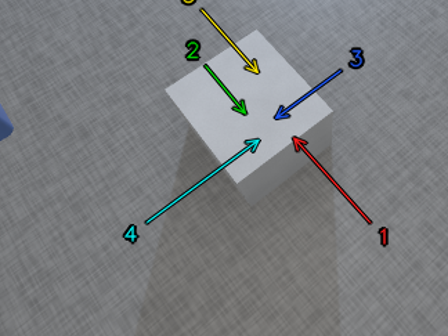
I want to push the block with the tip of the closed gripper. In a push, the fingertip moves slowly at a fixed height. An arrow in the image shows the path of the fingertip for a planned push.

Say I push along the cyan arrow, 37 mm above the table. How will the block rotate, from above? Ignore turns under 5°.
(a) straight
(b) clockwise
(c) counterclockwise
c
